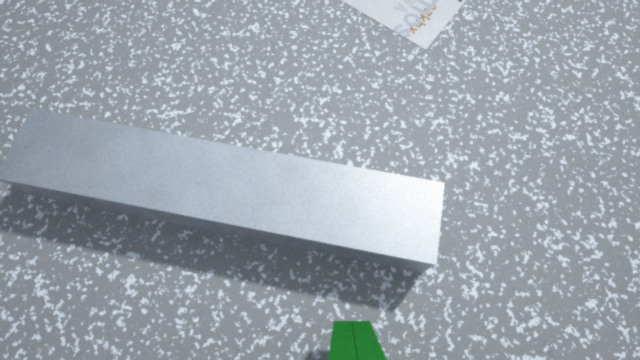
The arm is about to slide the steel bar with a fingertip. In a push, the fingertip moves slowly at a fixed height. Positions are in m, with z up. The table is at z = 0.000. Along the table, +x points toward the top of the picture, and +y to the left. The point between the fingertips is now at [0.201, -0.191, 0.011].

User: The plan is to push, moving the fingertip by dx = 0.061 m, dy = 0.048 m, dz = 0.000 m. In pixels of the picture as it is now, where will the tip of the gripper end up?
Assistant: [225, 167]

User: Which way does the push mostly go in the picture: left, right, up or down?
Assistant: up

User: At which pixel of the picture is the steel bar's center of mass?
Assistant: [224, 189]

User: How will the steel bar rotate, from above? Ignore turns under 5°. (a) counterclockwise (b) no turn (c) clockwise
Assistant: a
